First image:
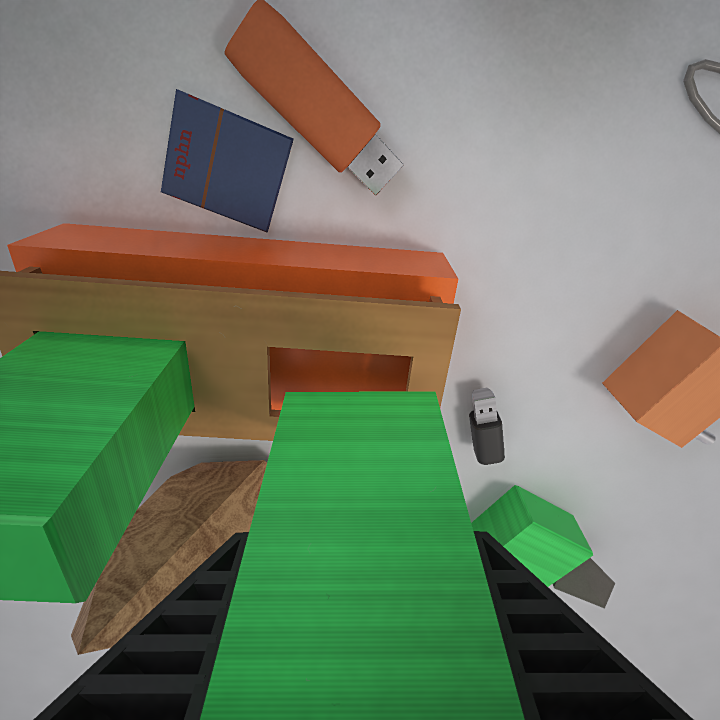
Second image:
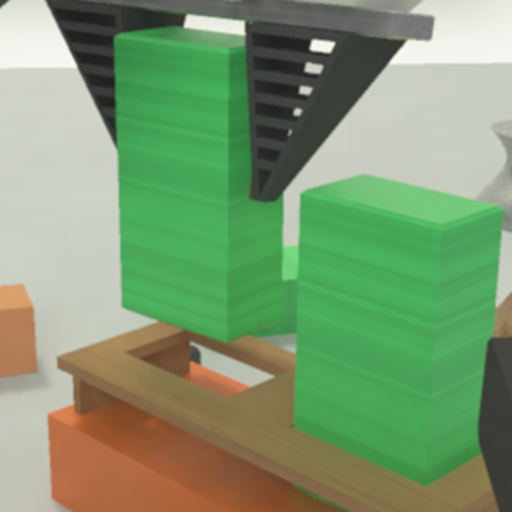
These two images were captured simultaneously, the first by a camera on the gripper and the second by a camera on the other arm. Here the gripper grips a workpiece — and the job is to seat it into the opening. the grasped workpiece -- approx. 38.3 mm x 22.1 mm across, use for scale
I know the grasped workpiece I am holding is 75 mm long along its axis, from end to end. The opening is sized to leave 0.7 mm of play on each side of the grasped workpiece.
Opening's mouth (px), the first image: (338, 387)
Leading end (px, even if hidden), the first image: (360, 423)
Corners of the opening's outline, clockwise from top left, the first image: (266, 346), (413, 356), (402, 424), (269, 416)
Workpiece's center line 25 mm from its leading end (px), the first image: (361, 494)
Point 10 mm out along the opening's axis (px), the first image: (336, 408)
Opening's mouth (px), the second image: (205, 361)
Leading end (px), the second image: (200, 316)
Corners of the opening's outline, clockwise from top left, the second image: (123, 352), (187, 329), (289, 370), (225, 397)
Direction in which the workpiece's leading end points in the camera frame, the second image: [-0.01, 0.95, 0.32]
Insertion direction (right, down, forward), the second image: [-0.01, 0.95, 0.32]
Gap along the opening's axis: 9.8 mm
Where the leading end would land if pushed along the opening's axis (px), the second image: (200, 349)
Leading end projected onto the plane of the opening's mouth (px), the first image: (360, 402)
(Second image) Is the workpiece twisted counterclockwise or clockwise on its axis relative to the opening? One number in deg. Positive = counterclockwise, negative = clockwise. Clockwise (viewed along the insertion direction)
5
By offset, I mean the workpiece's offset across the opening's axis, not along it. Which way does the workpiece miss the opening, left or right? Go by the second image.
left
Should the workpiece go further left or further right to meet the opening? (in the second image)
right
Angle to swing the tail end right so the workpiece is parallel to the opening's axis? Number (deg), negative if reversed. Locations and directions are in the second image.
0
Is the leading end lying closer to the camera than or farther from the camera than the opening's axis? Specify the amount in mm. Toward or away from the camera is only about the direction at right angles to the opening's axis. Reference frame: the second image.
8.0 mm farther
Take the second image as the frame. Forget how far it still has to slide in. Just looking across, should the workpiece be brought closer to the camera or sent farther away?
closer
